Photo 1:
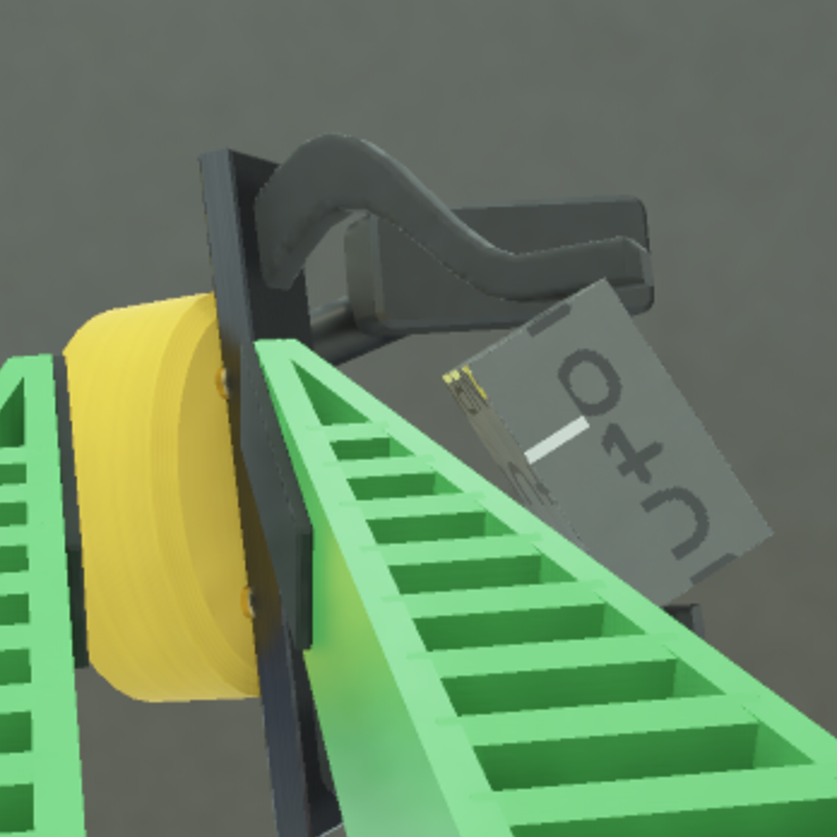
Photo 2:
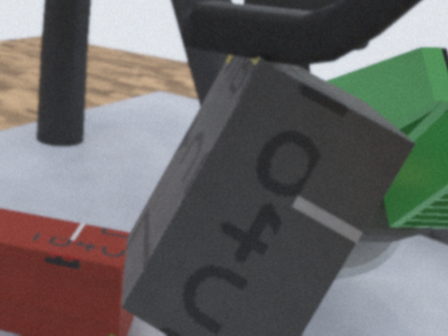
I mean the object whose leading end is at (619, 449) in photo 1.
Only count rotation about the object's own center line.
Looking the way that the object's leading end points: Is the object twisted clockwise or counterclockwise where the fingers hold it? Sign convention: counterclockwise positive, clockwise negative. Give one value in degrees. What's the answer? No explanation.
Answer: -25.8
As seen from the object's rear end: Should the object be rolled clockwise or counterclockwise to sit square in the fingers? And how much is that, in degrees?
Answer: Counterclockwise, 25.8°
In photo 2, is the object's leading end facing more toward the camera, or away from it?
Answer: Away
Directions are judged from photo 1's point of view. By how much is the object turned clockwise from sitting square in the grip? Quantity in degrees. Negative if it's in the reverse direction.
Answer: -25.8
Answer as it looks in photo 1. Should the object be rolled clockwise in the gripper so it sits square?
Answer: Yes
